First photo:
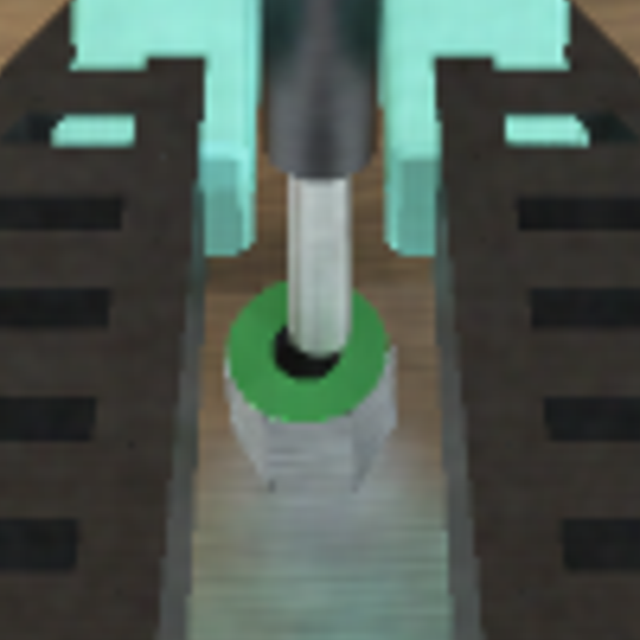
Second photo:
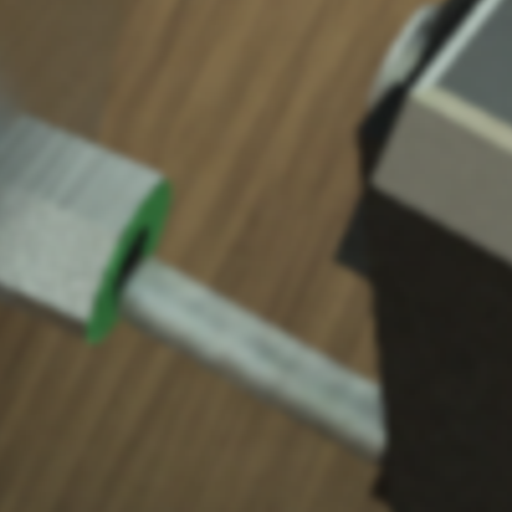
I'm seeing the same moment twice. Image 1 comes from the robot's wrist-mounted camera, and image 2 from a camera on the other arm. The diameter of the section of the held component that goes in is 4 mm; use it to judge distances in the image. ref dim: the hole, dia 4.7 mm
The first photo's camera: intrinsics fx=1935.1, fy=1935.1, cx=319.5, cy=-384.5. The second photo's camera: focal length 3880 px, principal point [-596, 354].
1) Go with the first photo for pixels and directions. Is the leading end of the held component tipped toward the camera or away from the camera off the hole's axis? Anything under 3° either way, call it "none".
toward
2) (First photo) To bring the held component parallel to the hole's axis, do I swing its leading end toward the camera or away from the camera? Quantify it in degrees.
5° away
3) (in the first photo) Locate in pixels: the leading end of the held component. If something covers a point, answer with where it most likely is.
[320, 335]
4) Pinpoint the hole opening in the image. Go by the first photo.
[307, 348]
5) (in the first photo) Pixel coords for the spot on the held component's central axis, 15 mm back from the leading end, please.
[320, 172]
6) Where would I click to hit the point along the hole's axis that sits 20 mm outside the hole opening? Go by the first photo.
[288, 151]
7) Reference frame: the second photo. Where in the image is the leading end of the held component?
[125, 281]
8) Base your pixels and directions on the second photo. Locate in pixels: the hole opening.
[129, 261]
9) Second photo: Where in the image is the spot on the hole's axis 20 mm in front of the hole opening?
[453, 407]
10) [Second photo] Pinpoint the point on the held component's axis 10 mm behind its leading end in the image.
[277, 369]
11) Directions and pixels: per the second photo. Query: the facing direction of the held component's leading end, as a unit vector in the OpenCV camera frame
[-0.80, -0.51, 0.31]
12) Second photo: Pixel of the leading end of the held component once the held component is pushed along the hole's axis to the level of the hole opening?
[120, 279]
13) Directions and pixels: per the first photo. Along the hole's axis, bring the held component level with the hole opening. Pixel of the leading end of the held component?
[320, 337]
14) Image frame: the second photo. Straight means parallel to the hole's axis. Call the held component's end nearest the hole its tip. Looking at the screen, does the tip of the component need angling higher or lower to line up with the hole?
Lower
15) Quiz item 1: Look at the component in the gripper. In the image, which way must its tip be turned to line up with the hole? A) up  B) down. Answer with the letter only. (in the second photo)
B
